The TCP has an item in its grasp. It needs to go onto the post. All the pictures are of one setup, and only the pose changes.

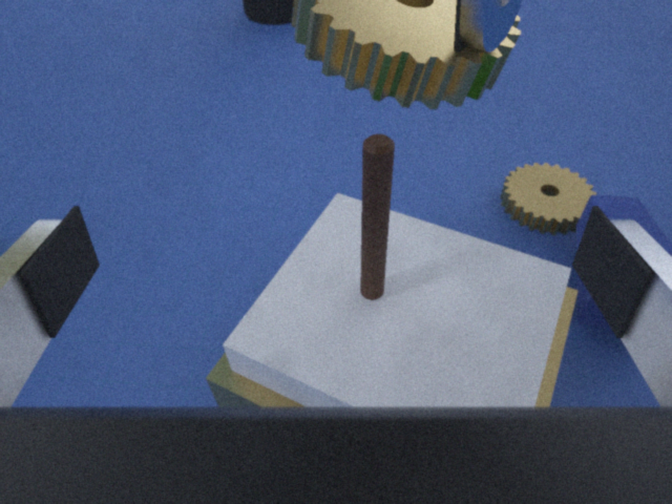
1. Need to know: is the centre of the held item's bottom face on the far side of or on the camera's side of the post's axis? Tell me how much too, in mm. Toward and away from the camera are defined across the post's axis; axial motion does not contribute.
1.8 mm to the far side
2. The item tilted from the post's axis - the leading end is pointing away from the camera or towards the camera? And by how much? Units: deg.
5° away
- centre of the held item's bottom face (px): (397, 39)
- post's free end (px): (378, 140)
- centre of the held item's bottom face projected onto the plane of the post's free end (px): (391, 136)
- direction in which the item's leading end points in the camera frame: [-0.17, 0.57, 0.80]

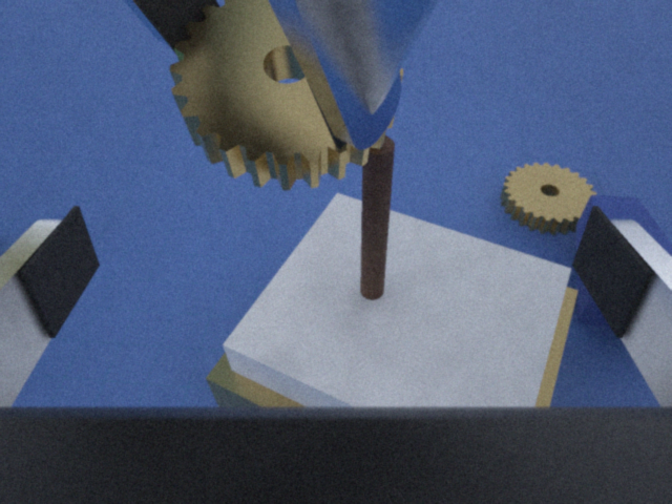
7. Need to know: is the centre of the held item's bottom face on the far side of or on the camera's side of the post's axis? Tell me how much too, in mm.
7.0 mm to the camera's side
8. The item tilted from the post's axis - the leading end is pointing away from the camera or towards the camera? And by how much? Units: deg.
20° away
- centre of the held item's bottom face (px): (290, 96)
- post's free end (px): (378, 140)
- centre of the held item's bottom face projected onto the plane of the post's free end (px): (297, 160)
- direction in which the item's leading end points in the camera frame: [-0.02, 0.37, 0.93]

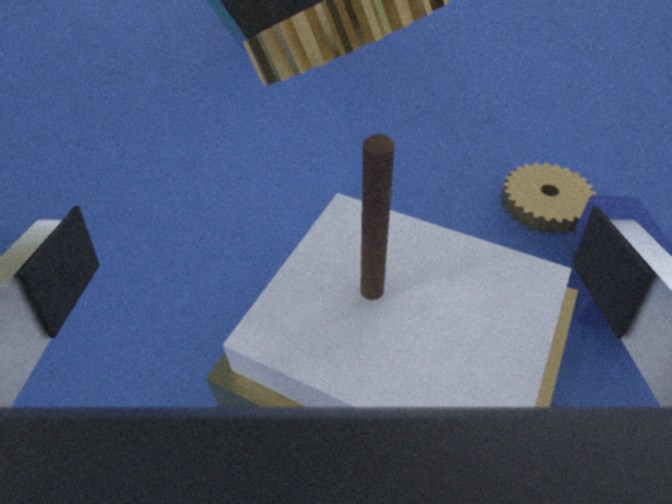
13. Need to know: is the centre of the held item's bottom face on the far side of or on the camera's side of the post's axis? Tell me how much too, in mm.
4.3 mm to the far side
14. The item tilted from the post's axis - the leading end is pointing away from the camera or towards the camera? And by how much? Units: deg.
21° towards
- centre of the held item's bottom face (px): (356, 41)
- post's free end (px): (378, 140)
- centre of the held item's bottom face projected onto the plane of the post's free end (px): (355, 129)
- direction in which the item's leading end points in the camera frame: [0.40, 0.83, 0.40]

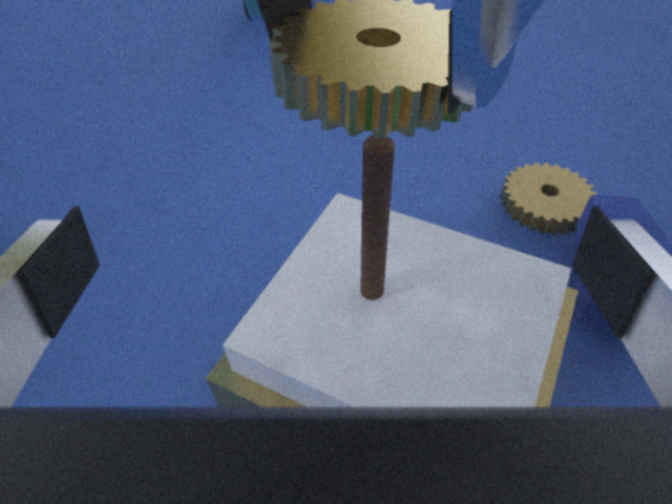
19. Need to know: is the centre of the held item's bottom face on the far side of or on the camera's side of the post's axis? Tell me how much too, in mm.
0.8 mm to the camera's side
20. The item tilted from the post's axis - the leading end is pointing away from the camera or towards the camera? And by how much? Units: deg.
2° towards
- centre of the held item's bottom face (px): (375, 80)
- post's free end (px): (378, 140)
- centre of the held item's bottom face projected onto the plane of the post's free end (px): (373, 142)
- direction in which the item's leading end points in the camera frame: [-0.01, 0.69, 0.73]

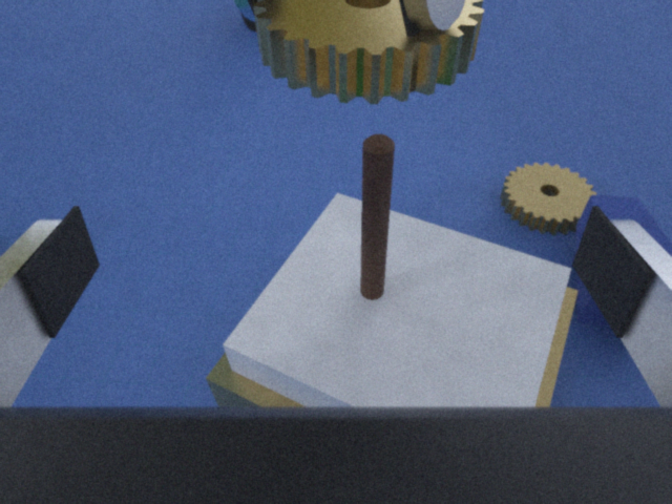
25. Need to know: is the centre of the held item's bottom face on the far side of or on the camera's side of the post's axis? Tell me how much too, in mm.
0.5 mm to the far side
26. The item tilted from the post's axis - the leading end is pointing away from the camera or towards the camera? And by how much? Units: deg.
0°
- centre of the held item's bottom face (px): (366, 45)
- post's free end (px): (378, 140)
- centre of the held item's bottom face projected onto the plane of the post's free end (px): (364, 138)
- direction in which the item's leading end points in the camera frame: [0.01, 0.66, 0.75]

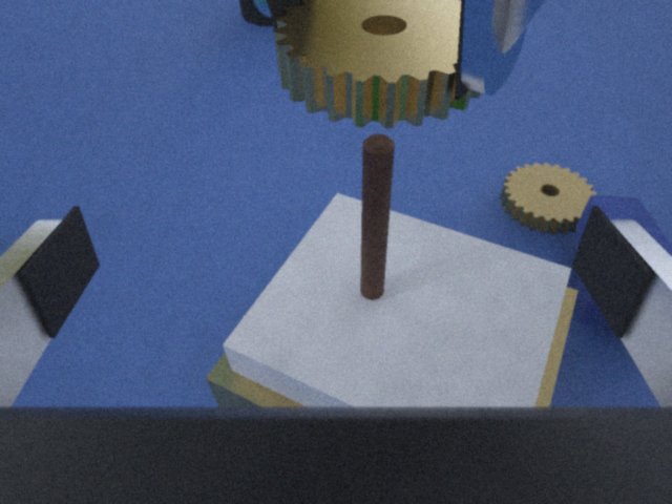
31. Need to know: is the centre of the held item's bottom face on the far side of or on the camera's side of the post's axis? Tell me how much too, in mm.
0.0 mm
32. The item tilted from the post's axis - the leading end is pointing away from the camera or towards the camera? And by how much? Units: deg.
0°
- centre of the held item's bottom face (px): (382, 68)
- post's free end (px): (378, 140)
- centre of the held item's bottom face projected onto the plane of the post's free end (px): (378, 140)
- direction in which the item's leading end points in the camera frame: [0.03, 0.67, 0.74]
